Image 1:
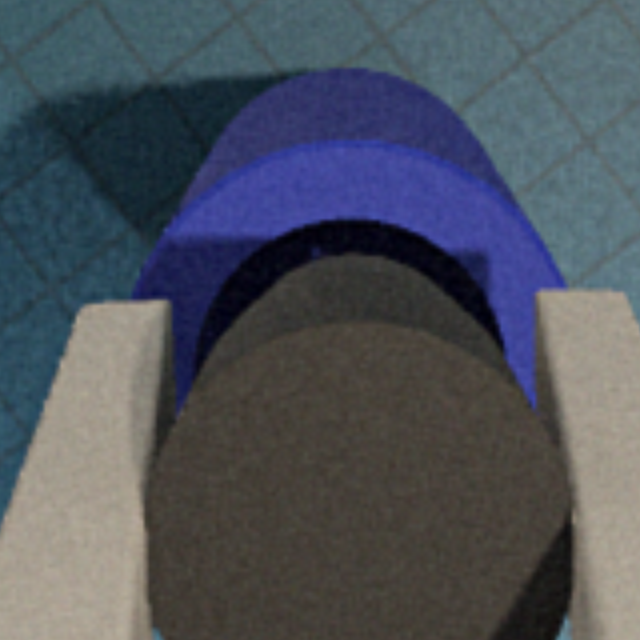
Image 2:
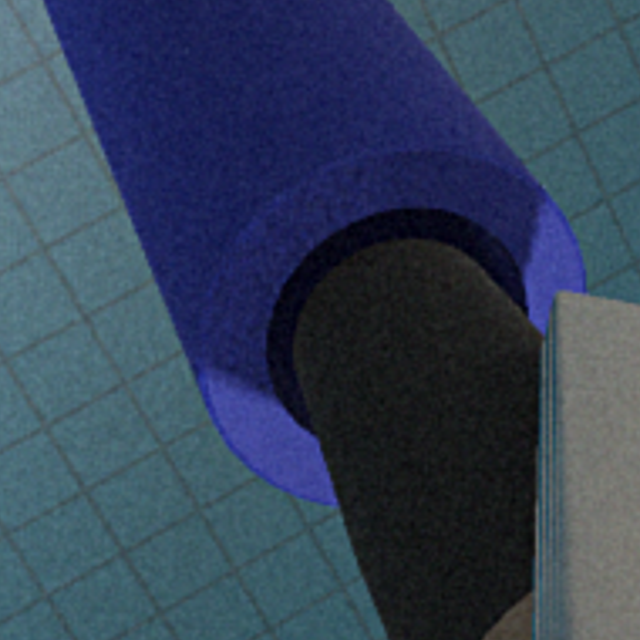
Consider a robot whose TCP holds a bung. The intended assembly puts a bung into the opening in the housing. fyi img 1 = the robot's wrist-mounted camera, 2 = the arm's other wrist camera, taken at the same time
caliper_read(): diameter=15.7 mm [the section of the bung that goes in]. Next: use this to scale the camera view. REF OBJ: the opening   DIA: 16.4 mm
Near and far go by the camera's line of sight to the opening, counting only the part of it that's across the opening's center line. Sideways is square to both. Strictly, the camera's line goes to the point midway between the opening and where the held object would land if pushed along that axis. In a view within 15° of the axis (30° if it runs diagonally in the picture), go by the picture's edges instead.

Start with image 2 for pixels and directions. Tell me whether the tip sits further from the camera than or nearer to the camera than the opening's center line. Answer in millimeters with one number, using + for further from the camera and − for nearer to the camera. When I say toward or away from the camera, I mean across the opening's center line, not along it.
0
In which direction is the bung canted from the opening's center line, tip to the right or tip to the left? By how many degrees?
0°
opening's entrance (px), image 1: (350, 377)
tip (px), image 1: (354, 380)
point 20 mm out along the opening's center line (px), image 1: (351, 452)
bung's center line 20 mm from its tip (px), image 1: (356, 455)
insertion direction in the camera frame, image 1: [0.01, 0.09, 1.00]
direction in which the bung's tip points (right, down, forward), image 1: [0.01, 0.09, 1.00]
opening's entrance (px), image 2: (399, 332)
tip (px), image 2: (397, 336)
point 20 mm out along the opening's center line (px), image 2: (502, 505)
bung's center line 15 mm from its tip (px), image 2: (472, 462)
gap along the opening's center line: 0 mm
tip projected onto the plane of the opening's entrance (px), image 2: (396, 335)
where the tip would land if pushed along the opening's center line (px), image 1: (354, 379)
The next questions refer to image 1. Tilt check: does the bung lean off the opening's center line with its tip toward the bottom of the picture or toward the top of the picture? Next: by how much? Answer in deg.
0°
